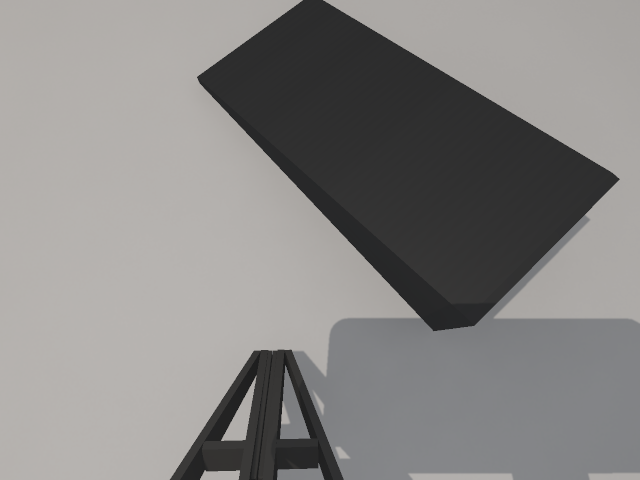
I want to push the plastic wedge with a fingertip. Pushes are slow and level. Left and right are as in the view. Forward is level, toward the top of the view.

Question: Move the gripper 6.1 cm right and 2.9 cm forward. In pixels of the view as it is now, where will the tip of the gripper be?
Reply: [514, 241]

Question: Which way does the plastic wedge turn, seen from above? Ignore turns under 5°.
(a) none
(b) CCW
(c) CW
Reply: b

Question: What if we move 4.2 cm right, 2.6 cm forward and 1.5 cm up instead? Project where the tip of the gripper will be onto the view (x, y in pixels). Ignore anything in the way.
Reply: [462, 237]

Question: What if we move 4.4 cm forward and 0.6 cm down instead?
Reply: [279, 191]

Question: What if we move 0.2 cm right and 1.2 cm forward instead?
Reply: [284, 305]
